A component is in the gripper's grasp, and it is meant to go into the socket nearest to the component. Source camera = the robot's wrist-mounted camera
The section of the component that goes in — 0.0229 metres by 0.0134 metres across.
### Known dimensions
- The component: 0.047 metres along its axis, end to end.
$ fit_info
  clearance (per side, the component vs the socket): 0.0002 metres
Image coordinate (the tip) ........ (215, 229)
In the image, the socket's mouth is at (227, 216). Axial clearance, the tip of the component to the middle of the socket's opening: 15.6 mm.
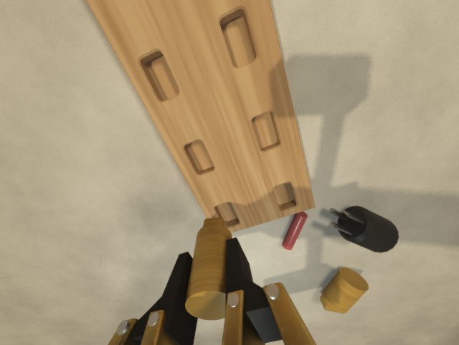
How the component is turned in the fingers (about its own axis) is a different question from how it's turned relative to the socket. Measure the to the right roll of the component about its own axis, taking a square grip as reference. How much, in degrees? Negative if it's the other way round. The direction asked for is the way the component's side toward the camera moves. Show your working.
Across its tip, its midline runs from (206, 229) to (224, 228)
Square in the fingers, that would run from (207, 231) to (223, 226)
So it's rolled about 16° to the right
Answer: +16
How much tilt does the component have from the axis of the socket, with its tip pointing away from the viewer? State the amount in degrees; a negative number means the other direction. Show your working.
If it were straight, the component would be seen about 42° from end-on
It's seen about 47° from end-on
Its rear end leans 47 - 42 = 5° away from the viewer, so its tip points toward the viewer
Answer: -5
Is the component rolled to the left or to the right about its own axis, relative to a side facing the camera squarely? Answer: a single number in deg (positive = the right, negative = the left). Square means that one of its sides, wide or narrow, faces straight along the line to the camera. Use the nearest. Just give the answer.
-10
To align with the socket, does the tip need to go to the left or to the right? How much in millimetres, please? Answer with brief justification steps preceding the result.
Tip at (215, 229), socket at (227, 216)
Gap along the axis ≈ 15.6 mm
Pushed straight in, it lands at (216, 215)
Its miss has a component of 10.5 px to the left
Scale that way ≈ 1.24 px/mm
Offset = 10.5 / 1.24 = 8.5 mm
Answer: right, 8.5 mm
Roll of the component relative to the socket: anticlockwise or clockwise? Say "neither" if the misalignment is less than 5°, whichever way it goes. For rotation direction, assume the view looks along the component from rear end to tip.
clockwise
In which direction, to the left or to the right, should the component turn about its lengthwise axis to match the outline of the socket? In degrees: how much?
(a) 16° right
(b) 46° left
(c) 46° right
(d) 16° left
d
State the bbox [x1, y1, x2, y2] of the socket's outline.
[213, 201, 240, 228]
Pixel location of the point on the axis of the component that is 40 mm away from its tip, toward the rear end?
(212, 289)
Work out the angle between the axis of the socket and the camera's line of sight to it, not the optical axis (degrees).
38°
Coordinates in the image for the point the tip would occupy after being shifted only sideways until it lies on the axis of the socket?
(226, 229)
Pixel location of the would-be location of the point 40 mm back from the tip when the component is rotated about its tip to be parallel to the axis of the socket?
(209, 285)
